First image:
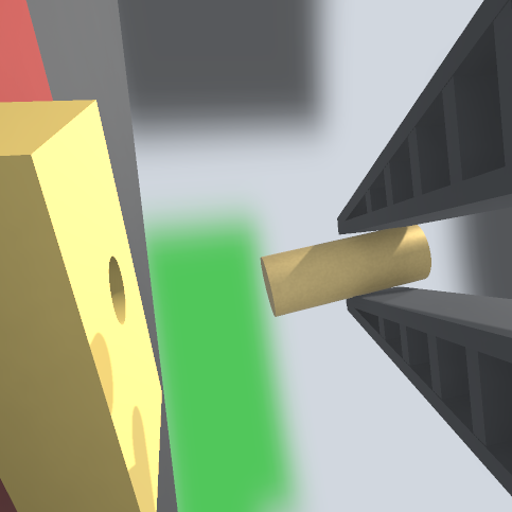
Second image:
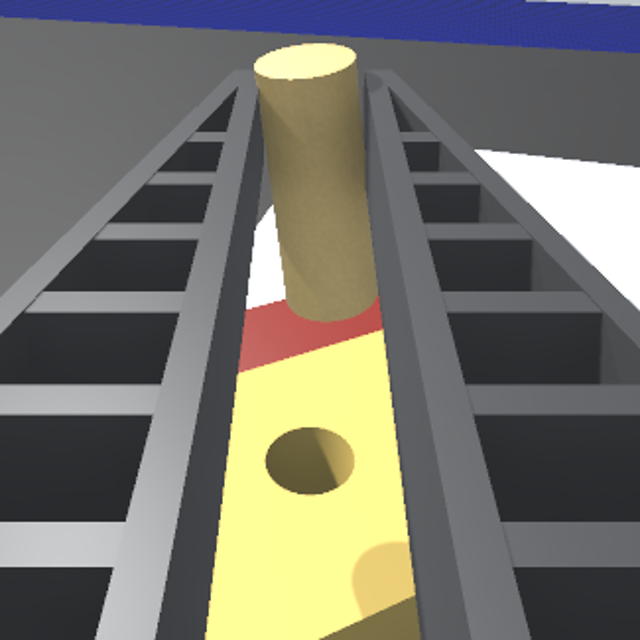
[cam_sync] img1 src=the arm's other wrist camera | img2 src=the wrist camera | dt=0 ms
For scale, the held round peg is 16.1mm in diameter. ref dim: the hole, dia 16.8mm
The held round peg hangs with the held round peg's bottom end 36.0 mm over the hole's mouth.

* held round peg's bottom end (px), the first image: [267, 287]
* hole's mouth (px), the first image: [117, 290]
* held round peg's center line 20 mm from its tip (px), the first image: [340, 269]
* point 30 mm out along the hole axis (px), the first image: [242, 275]
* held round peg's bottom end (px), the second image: [331, 292]
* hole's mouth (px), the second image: [310, 459]
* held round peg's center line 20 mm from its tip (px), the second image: [319, 189]
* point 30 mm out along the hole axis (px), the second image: [309, 320]
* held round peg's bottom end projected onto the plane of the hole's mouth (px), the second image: [330, 461]
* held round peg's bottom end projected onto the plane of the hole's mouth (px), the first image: [119, 306]

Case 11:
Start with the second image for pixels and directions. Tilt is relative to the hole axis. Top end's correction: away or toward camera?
away

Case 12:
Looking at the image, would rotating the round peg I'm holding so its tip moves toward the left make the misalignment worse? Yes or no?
No

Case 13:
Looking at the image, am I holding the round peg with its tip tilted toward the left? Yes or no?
No

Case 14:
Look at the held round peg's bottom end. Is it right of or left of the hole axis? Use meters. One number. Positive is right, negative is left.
+0.0038
